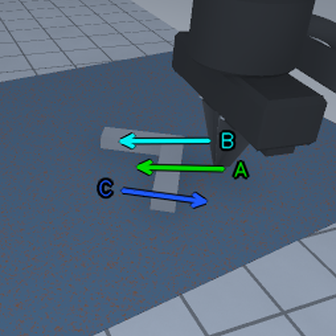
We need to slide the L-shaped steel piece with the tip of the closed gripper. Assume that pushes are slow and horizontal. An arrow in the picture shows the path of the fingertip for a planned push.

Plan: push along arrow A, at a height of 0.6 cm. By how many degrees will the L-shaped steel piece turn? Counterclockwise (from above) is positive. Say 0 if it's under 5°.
-32
